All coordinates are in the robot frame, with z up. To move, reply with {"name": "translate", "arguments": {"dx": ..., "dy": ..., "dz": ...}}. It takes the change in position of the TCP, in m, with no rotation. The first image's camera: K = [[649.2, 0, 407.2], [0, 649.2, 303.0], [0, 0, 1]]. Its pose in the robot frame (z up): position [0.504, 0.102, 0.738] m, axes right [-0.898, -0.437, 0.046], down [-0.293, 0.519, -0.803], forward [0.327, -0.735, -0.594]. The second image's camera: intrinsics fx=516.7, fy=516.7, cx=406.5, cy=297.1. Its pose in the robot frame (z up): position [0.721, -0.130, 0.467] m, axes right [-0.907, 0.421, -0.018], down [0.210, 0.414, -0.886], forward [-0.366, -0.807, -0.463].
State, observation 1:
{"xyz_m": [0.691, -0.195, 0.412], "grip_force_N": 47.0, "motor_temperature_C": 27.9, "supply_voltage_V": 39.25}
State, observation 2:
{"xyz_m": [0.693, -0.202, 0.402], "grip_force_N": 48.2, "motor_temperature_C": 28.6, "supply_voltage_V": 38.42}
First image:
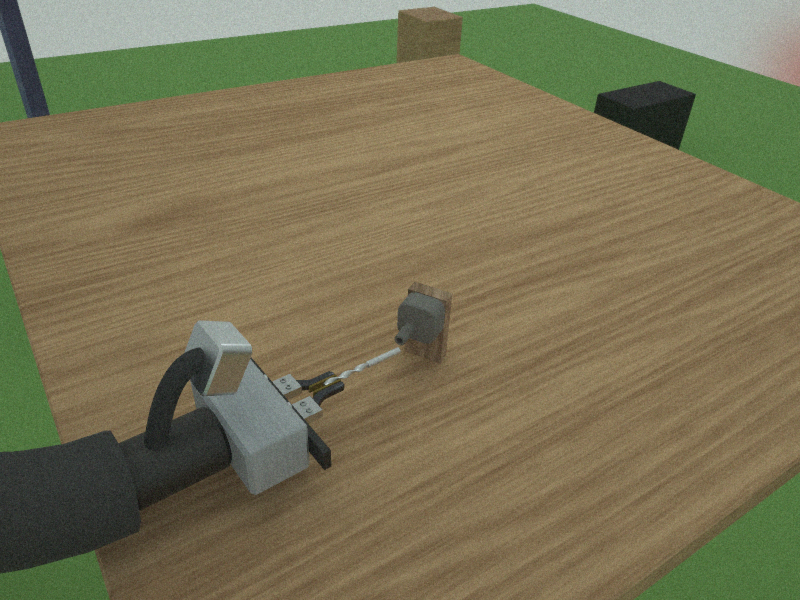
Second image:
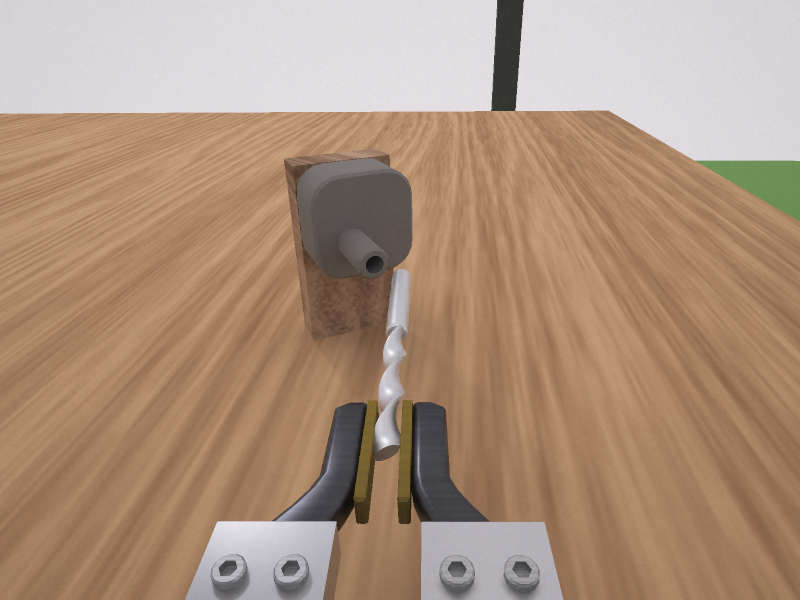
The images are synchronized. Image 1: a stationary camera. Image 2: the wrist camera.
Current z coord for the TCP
0.402 m
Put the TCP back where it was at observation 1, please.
{"name": "translate", "arguments": {"dx": -0.002, "dy": 0.007, "dz": 0.010}}
